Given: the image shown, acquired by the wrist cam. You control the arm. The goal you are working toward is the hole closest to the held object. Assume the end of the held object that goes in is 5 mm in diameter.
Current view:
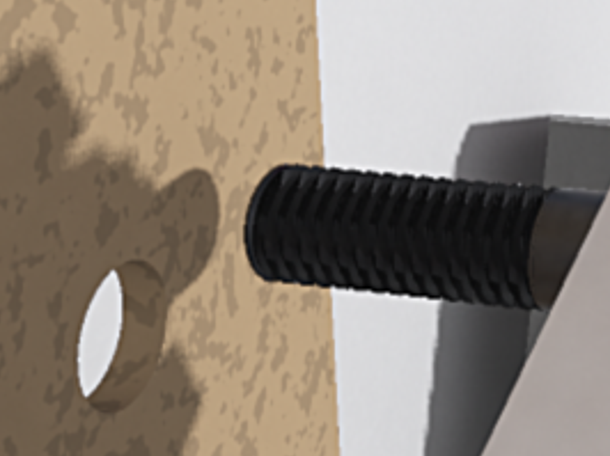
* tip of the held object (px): (276, 221)
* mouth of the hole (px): (124, 336)
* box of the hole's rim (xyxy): [78, 259, 167, 413]
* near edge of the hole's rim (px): (81, 334)
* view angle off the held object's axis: 58°
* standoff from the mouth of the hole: 3.3 mm
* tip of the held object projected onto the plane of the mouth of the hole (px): (200, 214)

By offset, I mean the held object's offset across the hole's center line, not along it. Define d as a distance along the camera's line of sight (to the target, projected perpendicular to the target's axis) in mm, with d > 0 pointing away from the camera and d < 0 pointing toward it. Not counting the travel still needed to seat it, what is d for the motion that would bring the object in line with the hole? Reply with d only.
-3.8

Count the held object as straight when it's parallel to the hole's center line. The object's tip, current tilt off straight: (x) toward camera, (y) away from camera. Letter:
y
